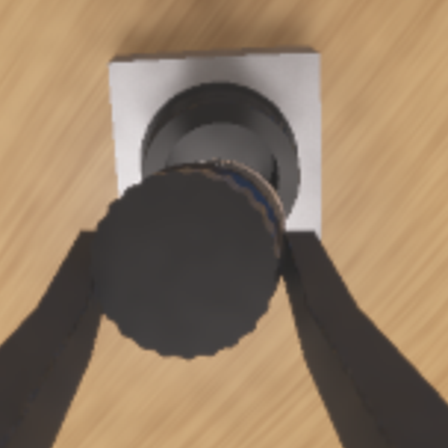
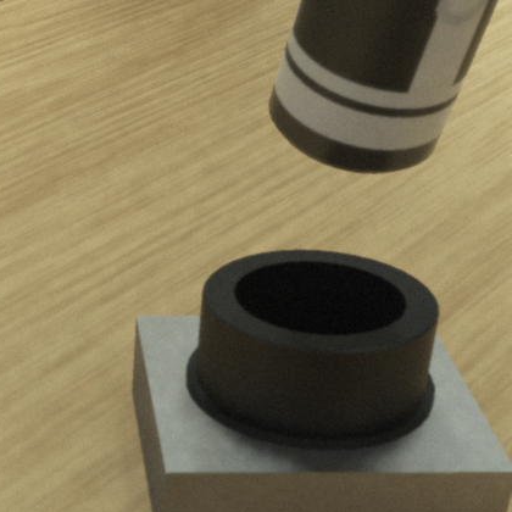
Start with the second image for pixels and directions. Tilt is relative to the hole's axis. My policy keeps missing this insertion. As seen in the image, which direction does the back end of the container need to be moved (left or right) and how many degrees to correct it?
Left, 11 degrees
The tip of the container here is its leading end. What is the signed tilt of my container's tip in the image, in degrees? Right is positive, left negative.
-11°
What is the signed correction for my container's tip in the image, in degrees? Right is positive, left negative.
11°
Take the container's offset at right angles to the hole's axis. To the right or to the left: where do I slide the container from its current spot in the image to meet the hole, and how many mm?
To the left, 1 mm
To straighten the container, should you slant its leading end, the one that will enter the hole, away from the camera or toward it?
toward
